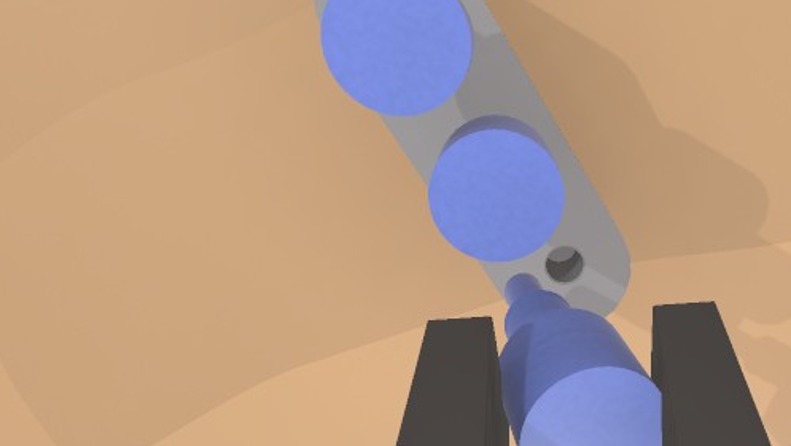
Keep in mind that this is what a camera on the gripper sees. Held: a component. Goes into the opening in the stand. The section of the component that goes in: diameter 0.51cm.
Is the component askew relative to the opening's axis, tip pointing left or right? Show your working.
Tip at x=522, y=289
30 mm back along its center line: x=575, y=393
If it were straight, that would be at x=531, y=382
The difference has a component of 41.0 px right
At about 9.59 px/mm, that's 41.0 / 9.59 = 4.3 mm
Its back end leans asin(4.3 / 30) = 8° that way, so its tip points left
Answer: Left

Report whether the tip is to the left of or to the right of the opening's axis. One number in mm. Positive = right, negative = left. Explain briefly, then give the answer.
Tip at x=522, y=289, opening at x=564, y=265
Gap along the axis ≈ 9.6 mm
Pushed straight in, it lands at x=520, y=269
Its miss has a component of 44.5 px left
Scale that way ≈ 6.62 px/mm
Offset = 44.5 / 6.62 = 6.7 mm
Answer: -6.7

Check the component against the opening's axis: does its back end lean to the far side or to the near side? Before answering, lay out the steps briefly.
Tip at x=522, y=289
30 mm back along its center line: x=575, y=393
If it were straight, that would be at x=531, y=382
The difference has a component of 21.9 px to the far side
At about 8.61 px/mm, that's 21.9 / 8.61 = 2.5 mm
Its back end leans asin(2.5 / 30) = 5° that way, so its tip points to the near side
Answer: Far side

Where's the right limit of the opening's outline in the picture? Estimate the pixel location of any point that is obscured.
x=583, y=261

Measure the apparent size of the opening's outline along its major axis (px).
37

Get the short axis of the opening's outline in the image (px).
35
